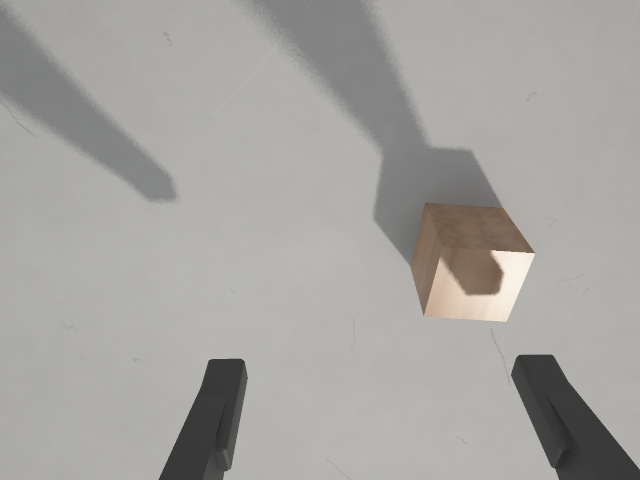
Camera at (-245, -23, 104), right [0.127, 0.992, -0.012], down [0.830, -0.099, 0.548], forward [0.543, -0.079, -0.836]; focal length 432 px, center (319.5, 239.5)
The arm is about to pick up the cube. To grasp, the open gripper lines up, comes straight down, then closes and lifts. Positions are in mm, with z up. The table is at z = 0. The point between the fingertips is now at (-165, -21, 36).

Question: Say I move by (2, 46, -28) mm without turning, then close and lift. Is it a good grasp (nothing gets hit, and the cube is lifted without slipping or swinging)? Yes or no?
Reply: No
